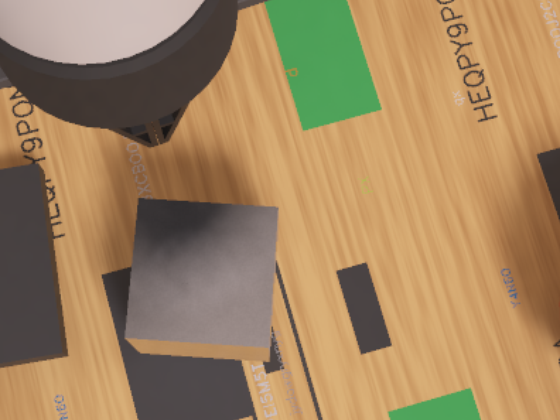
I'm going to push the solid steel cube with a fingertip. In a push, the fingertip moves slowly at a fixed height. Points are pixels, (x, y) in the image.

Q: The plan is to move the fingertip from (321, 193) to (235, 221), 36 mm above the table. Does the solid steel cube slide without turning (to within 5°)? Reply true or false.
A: false
